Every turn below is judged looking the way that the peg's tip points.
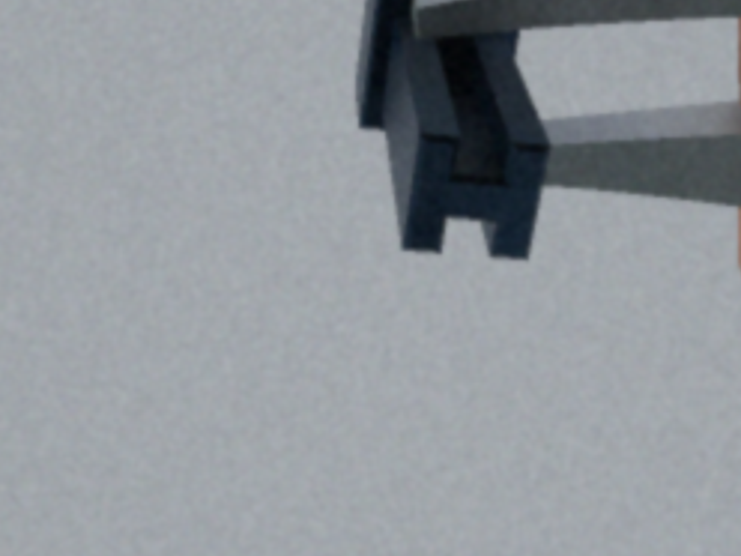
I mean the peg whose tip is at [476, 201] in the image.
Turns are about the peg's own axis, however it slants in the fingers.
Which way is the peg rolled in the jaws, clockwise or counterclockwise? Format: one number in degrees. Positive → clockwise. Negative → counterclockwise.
-15
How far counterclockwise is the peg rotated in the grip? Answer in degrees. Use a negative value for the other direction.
15
